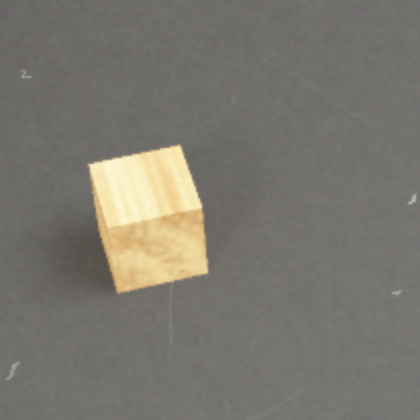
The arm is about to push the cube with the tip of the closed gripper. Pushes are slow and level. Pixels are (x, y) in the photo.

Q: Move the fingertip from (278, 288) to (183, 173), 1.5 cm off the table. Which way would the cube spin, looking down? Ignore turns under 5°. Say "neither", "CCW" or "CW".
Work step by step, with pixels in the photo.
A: In the photo, it goes mostly up.
The center of mass is at (148, 219). Projected to the push's height, it's at (146, 203).
The push's line passes right of the center of mass.
Pushing up, right of the center of mass, turns it counterclockwise.
Answer: CCW
